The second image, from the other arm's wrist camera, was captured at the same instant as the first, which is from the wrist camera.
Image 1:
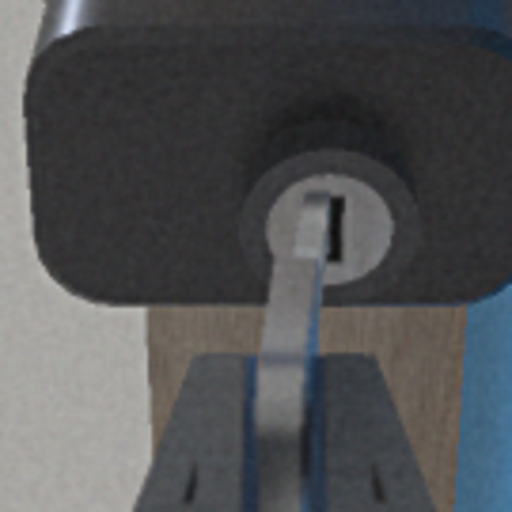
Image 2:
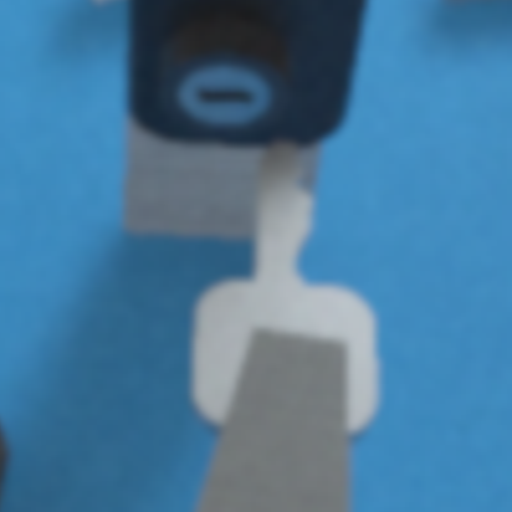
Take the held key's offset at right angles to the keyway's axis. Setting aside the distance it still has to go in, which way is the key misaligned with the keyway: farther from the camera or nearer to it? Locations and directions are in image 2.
Nearer
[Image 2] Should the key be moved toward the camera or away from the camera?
away from the camera
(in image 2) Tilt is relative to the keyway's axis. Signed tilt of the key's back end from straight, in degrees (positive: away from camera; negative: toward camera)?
-4°
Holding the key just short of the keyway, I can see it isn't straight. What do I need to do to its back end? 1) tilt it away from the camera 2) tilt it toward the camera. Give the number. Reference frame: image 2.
1
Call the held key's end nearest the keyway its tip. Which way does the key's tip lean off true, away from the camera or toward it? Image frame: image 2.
Away
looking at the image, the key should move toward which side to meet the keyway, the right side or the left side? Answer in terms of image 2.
the left side
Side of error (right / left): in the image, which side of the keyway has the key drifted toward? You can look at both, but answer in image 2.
Right
